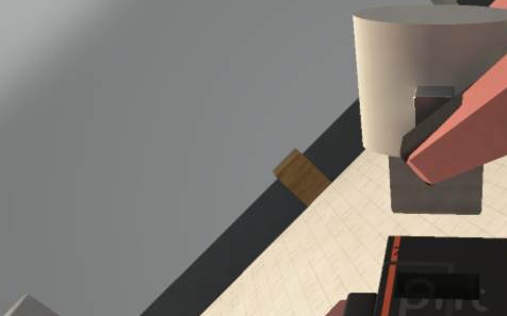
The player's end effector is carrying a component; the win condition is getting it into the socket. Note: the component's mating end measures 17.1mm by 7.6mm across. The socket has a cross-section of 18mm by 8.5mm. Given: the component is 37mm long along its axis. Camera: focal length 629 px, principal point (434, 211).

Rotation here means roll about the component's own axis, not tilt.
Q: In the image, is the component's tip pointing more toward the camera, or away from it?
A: away
